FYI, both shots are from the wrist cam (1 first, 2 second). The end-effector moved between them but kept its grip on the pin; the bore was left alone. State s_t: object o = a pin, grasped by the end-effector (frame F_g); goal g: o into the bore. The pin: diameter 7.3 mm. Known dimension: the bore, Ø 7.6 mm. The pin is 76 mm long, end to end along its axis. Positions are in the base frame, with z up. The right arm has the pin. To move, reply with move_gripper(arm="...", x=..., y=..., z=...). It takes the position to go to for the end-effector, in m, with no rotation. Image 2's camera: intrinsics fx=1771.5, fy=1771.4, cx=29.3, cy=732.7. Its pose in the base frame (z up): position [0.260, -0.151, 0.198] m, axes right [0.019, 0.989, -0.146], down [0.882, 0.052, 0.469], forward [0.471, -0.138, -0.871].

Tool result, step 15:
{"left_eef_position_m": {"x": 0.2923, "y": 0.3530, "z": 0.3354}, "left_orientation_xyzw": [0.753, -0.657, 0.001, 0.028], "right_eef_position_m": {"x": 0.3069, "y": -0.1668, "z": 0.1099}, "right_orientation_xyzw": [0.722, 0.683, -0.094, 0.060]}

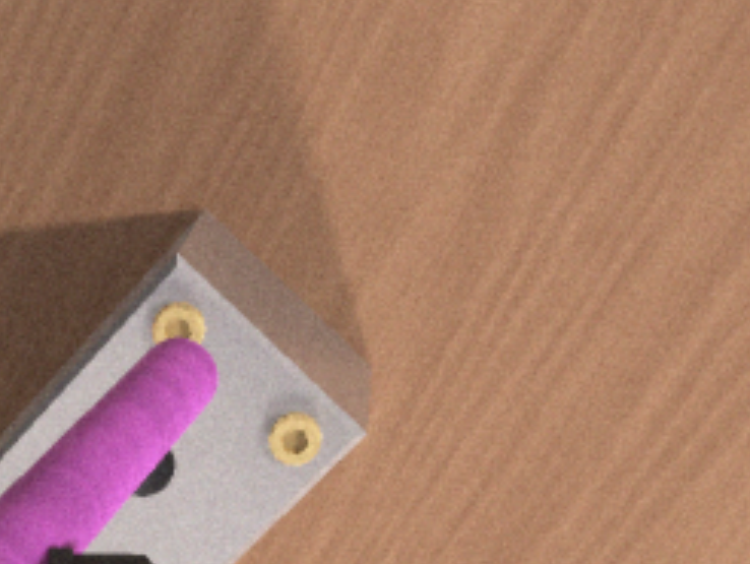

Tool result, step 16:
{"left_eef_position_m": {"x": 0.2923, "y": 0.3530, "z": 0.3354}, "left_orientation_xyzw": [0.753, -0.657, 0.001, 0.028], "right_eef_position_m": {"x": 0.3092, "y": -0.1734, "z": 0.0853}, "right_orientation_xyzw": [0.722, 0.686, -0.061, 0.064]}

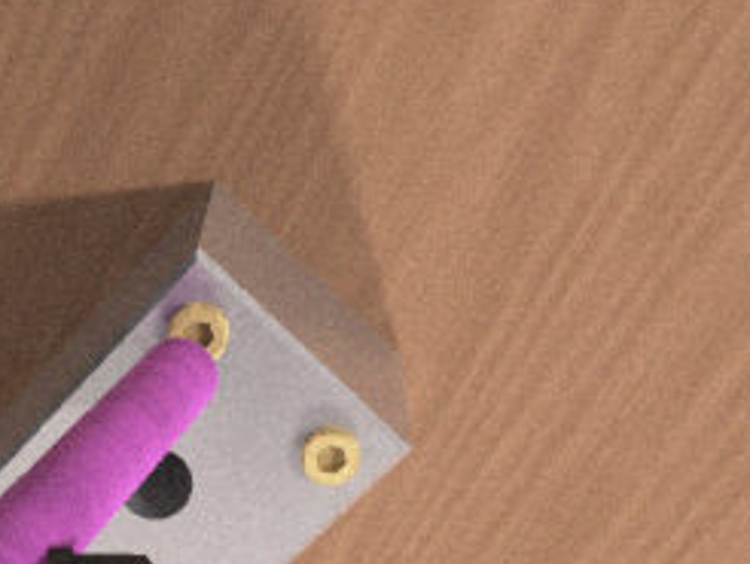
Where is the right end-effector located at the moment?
{"x": 0.3092, "y": -0.1734, "z": 0.0853}
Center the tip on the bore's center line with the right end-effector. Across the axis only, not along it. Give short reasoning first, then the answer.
Now at {"x": 0.3092, "y": -0.1734, "z": 0.0853}
Move by {"x": 0.0127, "y": -0.0026, "z": 0.0000}
x: 0.3092 + 0.0127 = 0.3219
y: -0.1734 - 0.0026 = -0.1760
z: 0.0853 + 0.0000 = 0.0853
Answer: move_gripper(arm="right", x=0.3219, y=-0.1760, z=0.0853)
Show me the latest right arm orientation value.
[0.722, 0.686, -0.061, 0.064]
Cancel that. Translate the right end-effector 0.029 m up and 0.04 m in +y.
move_gripper(arm="right", x=0.3092, y=-0.1334, z=0.1143)
